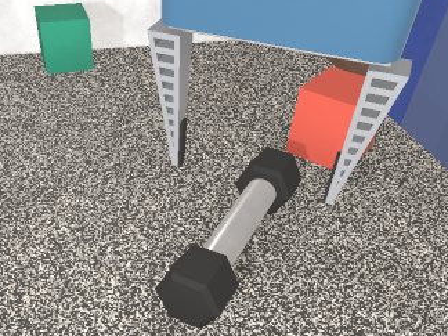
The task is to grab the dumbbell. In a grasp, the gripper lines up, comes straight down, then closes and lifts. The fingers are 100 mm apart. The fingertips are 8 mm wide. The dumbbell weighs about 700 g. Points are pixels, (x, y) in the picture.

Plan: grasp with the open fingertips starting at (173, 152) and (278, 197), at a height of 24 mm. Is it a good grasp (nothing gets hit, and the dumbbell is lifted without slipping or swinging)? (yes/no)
no
